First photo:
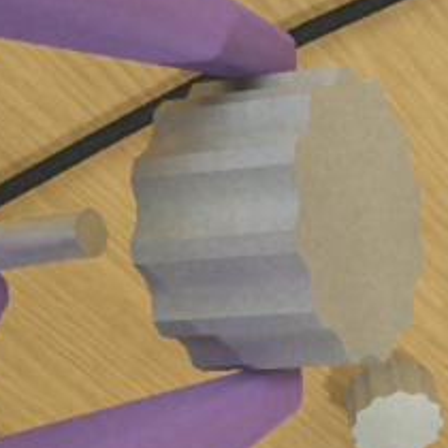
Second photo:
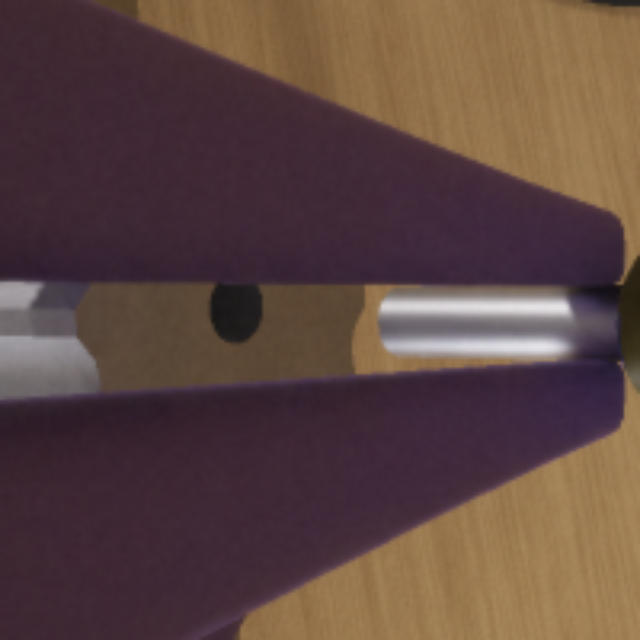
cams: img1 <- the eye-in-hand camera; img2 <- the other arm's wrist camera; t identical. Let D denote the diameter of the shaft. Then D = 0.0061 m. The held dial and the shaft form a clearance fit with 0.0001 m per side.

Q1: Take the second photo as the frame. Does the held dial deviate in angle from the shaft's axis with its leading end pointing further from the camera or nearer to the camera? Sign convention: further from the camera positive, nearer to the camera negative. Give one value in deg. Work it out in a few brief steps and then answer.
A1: Leading end at (236, 307)
10 mm back along its center line: (146, 306)
If it were straight, that would be at (152, 307)
The difference has a component of 5.7 px nearer to the camera
At about 9.29 px/mm, that's 5.7 / 9.29 = 0.6 mm
Its tail end leans asin(0.6 / 10) = 3° that way, so its leading end points further from the camera
So: +3

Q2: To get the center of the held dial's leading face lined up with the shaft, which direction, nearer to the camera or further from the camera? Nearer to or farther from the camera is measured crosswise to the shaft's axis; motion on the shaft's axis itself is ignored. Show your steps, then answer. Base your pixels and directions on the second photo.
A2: The second photo: leading end at (236, 307), shaft at (403, 321)
The first photo: leading end at (220, 227), shaft at (91, 232)
Let g be the gap along the axis, d the offset away from the second photo's camera, and s the offset downward in the second photo
s ≈ -1.1 mm
In the second photo it looks 13.9 mm out along the axis: 0.76 g - 0.65 d = 13.9
In the first photo it looks 13.9 mm out along the axis: 0.81 g + 0.46 d - 0.37 s = 13.9
Solving: g = 17.3 mm, d = -1.1 mm
So: further
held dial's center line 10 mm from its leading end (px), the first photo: (296, 220)
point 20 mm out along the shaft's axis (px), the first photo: (239, 211)
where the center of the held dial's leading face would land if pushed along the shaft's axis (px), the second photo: (394, 308)
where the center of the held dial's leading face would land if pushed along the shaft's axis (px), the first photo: (92, 245)

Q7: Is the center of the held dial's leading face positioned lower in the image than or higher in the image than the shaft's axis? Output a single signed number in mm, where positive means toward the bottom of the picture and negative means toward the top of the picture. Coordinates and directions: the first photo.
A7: +1.6

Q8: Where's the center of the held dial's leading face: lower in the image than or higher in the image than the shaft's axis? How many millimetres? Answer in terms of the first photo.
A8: 1.6 mm lower
